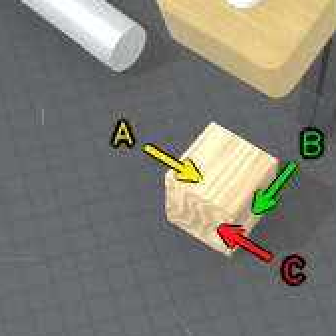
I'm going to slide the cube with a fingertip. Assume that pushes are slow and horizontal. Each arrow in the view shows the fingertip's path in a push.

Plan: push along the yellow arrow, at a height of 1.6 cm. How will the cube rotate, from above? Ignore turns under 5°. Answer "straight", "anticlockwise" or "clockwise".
straight
